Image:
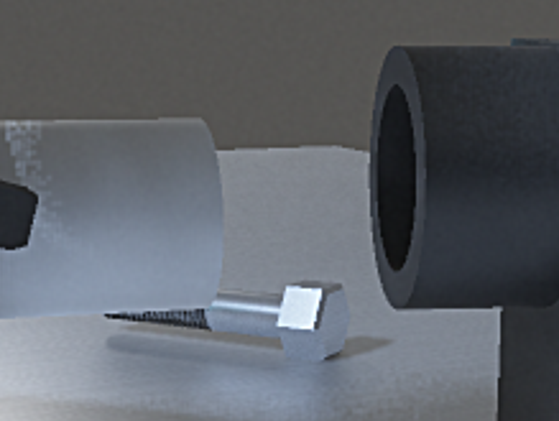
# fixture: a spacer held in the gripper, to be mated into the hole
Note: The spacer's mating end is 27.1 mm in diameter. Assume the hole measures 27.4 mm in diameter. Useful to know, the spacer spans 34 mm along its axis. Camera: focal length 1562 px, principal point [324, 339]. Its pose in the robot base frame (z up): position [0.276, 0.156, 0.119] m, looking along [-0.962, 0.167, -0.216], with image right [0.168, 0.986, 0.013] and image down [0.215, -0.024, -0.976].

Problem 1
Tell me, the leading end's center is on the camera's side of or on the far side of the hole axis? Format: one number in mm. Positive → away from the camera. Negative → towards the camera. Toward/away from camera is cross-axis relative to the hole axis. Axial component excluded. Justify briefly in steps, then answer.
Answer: Leading end at [200, 214], hole at [395, 178]
Gap along the axis ≈ 28.8 mm
Pushed straight in, it lands at [398, 212]
Its miss has a component of 2.7 px towards the camera
Scale that way ≈ 1.46 px/mm
Offset = 2.7 / 1.46 = 1.8 mm
=> -1.8

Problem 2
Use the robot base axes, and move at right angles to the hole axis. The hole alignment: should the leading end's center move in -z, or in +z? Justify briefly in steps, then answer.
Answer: Move down in the image ≈ -4.8 mm, along [0.13, 0.00, -0.99]
Move away from the camera ≈ 1.8 mm, along [-0.99, 0.00, -0.13]
z: -4.8 × -0.99 + 1.8 × -0.13 = 4.5 mm
=> +z

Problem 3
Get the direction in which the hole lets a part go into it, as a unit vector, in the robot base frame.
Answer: [0.00, 1.00, 0.00]

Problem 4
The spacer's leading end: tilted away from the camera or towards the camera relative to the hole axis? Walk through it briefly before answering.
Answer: If it were straight, the spacer would be seen about 85° from end-on
It's seen about 77° from end-on
Its tail end leans 85 - 77 = 8° towards the camera, so its leading end points away from the camera
=> away

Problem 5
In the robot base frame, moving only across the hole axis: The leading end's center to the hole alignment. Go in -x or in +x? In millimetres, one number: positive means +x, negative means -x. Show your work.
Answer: Move down in the image ≈ -4.8 mm, along [0.13, 0.00, -0.99]
Move away from the camera ≈ 1.8 mm, along [-0.99, 0.00, -0.13]
x: -4.8 × 0.13 + 1.8 × -0.99 = -2.4 mm
=> -2.4

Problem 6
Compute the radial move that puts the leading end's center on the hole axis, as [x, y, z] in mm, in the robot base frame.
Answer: [-2.4, 0.0, 4.6]

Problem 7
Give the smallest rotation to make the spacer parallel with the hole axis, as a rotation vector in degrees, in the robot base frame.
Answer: [0, 0, -8]

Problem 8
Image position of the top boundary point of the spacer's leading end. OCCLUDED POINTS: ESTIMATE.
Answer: [197, 118]

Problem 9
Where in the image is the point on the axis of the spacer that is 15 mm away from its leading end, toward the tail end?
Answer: [96, 217]

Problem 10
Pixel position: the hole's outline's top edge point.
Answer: [394, 84]

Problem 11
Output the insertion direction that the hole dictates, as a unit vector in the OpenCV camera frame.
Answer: [0.99, -0.02, 0.17]

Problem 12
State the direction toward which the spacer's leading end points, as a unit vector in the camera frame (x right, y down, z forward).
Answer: [0.95, -0.05, 0.30]

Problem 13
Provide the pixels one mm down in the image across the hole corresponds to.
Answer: 6.9
